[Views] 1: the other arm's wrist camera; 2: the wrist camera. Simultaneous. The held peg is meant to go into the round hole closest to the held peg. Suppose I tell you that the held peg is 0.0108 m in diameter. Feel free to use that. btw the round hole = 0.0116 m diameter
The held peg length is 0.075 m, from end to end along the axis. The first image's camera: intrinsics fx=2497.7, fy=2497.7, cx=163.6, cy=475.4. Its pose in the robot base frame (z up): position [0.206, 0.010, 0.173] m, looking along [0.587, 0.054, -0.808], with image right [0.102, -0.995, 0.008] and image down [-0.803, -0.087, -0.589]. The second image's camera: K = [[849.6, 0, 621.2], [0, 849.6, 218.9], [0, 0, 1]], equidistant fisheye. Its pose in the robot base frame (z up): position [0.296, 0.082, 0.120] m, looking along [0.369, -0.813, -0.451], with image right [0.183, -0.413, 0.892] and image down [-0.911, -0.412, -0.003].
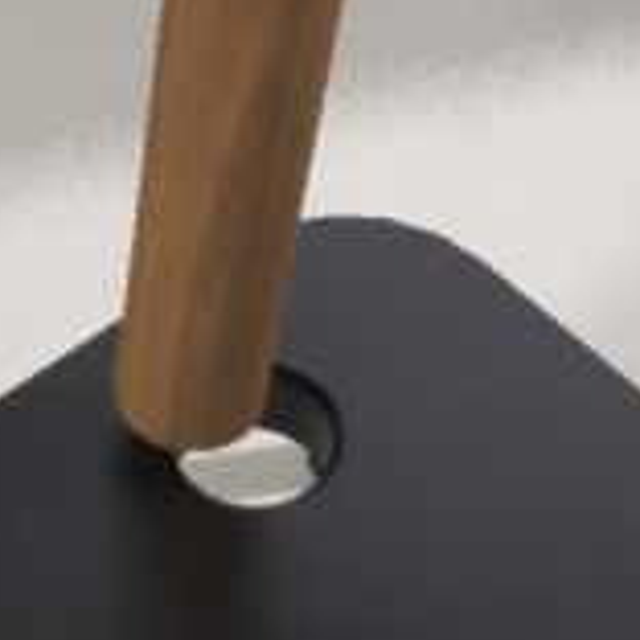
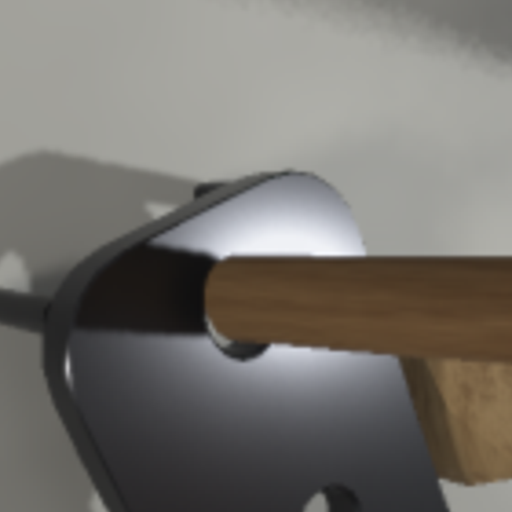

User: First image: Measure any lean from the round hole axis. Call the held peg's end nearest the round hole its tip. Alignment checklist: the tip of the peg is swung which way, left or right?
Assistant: left
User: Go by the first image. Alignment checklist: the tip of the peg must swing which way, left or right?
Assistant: right
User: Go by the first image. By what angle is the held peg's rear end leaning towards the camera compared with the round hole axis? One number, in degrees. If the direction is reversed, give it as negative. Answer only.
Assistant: -3
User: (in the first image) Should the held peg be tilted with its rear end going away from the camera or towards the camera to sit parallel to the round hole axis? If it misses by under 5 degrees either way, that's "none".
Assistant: none
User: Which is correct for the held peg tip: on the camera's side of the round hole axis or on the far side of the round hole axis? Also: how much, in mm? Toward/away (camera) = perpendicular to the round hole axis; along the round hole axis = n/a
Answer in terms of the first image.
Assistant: 0.6 mm to the far side
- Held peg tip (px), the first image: (189, 393)
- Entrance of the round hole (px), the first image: (253, 433)
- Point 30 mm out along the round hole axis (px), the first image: (270, 143)
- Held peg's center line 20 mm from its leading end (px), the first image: (221, 194)
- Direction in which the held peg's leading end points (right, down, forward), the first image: [-0.10, 0.62, 0.78]
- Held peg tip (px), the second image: (236, 297)
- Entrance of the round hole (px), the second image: (245, 310)
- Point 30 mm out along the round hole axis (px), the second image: (414, 328)
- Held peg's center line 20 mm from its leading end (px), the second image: (357, 304)
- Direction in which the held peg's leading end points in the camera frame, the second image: [-0.93, 0.02, 0.36]
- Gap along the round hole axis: 3.6 mm
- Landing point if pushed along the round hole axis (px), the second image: (219, 295)
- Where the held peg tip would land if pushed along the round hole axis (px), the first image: (188, 423)
